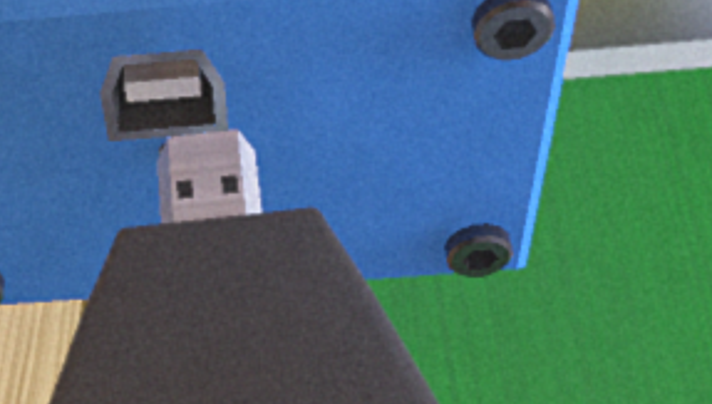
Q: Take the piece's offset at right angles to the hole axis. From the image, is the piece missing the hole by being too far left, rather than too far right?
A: No
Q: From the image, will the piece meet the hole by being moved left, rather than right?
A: Yes
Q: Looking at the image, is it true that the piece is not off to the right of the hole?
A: No
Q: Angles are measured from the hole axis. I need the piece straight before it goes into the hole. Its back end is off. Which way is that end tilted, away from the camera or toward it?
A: Away from the camera.
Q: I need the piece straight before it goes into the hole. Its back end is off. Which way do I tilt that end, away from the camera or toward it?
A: Toward the camera.
